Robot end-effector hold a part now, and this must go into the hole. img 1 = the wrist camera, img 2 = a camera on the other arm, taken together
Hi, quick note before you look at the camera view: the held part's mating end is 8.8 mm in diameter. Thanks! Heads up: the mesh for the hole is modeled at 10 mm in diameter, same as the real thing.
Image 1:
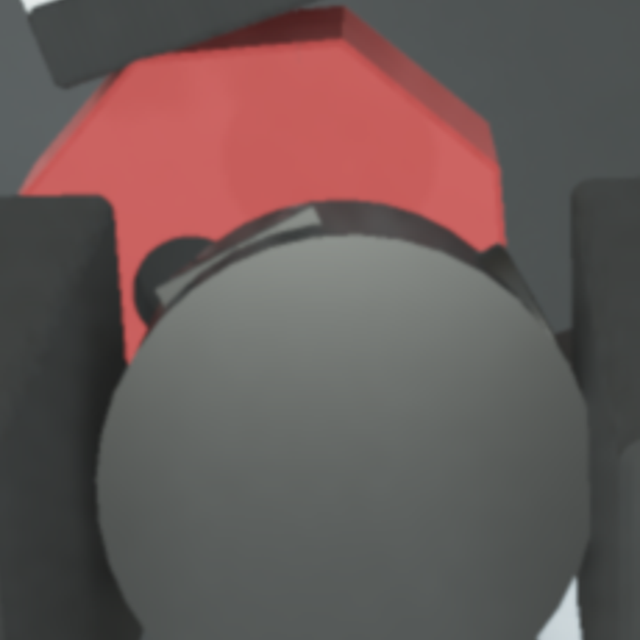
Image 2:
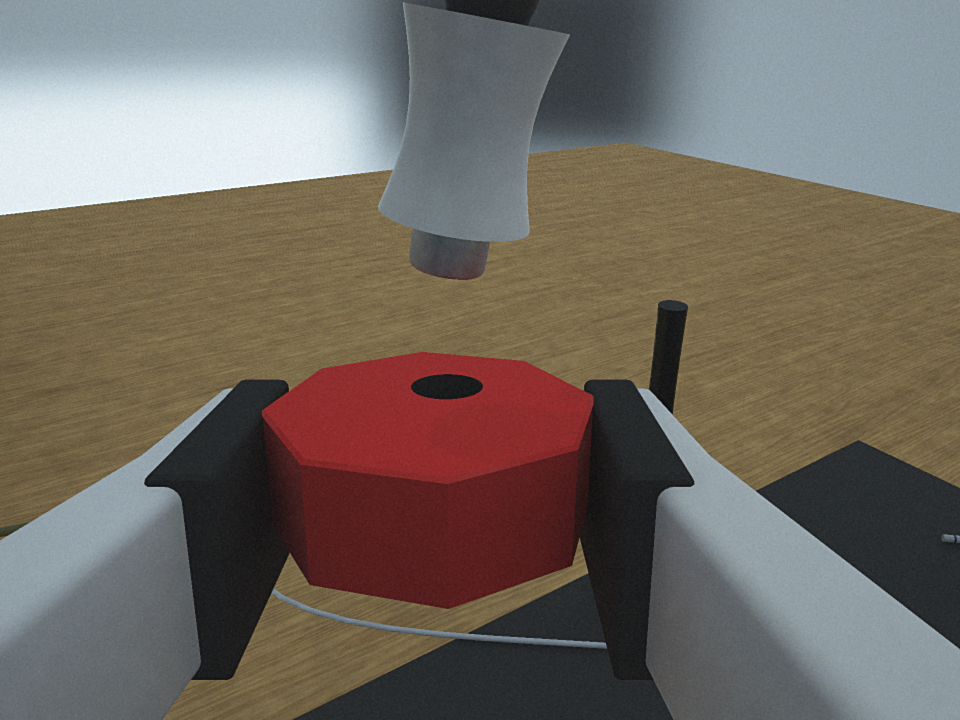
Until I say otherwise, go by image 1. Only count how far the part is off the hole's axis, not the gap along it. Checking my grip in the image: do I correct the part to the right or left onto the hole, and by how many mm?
Left, 11 mm
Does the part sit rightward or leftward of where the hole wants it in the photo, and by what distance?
Rightward, 11 mm
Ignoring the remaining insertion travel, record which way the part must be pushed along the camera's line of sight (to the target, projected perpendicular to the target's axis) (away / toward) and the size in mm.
Away, 7 mm
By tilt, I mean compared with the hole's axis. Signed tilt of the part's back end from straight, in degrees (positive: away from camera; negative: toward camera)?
-11°
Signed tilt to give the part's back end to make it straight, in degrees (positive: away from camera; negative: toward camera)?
+11°
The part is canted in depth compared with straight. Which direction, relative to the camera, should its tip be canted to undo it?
Toward the camera
